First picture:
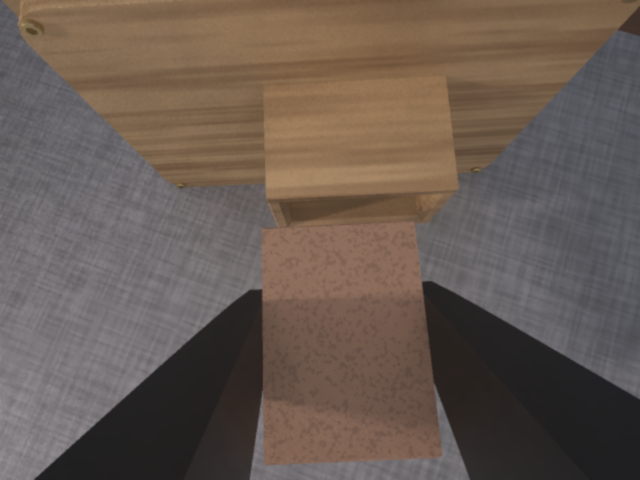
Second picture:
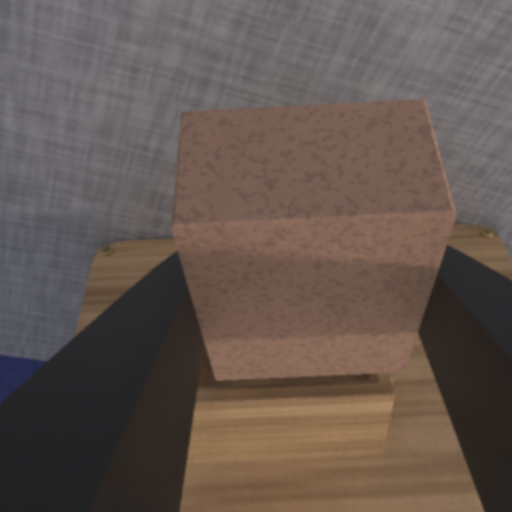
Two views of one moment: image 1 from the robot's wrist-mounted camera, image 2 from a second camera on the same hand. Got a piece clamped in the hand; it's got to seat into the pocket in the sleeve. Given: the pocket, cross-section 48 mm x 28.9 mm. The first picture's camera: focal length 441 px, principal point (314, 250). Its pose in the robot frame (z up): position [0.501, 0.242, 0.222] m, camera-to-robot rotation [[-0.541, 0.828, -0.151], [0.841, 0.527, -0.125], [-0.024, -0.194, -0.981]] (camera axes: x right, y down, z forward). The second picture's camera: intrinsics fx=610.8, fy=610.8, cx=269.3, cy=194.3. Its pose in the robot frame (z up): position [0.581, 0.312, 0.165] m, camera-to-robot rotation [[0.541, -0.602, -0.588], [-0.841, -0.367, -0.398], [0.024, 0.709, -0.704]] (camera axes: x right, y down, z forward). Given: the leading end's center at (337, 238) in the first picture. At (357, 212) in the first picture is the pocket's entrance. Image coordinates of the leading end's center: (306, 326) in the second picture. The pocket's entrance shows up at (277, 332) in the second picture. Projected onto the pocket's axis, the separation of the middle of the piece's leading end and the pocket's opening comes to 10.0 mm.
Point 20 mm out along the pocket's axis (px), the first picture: (361, 269)
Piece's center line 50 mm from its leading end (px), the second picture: (307, 212)
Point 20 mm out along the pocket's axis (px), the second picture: (274, 290)
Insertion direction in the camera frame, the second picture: [0.05, 0.70, 0.71]
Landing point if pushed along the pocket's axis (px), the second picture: (306, 346)
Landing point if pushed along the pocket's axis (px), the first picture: (335, 210)
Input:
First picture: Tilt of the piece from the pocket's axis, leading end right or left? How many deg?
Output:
0°
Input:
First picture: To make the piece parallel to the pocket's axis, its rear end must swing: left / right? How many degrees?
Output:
0°
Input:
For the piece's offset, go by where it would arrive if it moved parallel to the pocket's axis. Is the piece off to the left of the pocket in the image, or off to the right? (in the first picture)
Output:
It's off to the left.
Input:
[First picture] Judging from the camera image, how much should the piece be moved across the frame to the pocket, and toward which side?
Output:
7.5 mm toward the right
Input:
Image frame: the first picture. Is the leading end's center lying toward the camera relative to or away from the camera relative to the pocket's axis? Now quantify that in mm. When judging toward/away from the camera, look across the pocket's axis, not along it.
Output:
Toward, 5.2 mm
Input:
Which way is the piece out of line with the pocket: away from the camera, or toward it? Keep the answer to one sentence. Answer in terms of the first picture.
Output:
It is out of line toward the camera.
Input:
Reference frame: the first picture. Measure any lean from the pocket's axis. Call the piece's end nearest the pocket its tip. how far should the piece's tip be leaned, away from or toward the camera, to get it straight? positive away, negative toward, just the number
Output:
-6°
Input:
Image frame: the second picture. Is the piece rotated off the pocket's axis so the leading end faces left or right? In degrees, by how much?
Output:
0°
